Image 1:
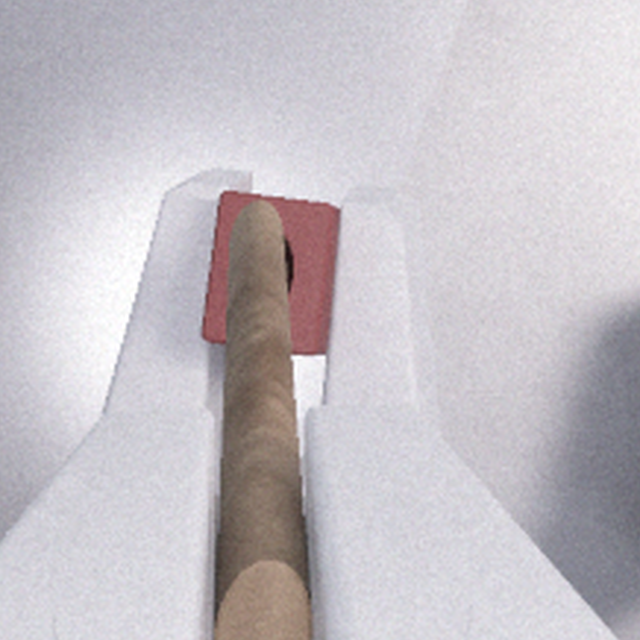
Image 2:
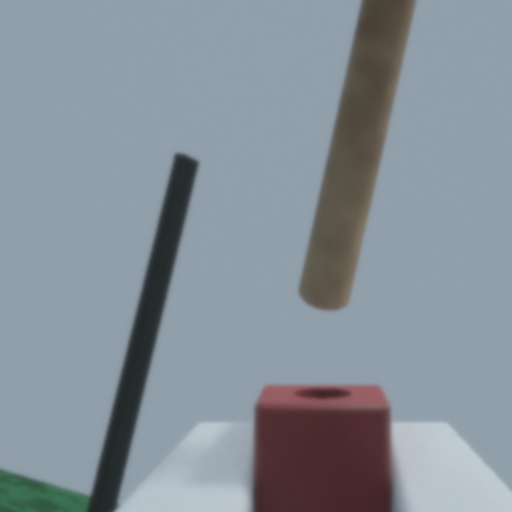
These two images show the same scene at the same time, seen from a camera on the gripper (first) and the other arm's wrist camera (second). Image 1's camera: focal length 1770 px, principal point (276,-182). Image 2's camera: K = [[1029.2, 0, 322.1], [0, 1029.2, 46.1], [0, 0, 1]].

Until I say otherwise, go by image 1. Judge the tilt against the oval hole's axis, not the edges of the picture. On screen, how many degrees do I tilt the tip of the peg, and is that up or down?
17°, down
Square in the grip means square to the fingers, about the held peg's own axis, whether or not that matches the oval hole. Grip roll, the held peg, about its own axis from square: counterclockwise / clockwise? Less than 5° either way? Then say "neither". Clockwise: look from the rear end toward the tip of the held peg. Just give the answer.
clockwise
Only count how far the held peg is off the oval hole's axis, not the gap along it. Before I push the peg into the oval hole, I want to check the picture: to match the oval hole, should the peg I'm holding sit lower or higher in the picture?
lower
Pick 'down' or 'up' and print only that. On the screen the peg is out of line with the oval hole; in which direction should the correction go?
down
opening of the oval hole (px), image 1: (267,272)
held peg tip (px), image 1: (256,241)
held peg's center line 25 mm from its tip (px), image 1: (257,318)
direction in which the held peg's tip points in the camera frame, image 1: [-0.02, -0.03, 1.00]
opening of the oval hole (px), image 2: (322,393)
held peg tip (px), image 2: (323,297)
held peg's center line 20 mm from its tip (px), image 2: (364,110)
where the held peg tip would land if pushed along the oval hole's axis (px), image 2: (323,389)
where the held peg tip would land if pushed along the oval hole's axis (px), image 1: (271,245)
